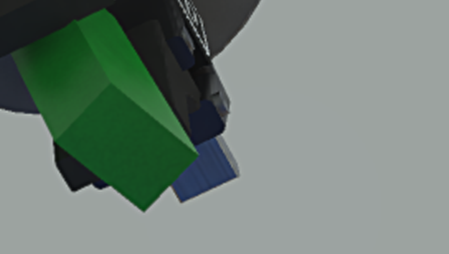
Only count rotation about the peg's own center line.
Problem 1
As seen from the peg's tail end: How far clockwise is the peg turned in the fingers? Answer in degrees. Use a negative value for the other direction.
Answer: 18
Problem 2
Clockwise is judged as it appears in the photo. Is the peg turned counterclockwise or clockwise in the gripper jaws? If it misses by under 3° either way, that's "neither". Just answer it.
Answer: counterclockwise
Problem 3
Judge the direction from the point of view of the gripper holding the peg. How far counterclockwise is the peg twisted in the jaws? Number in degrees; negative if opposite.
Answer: -18
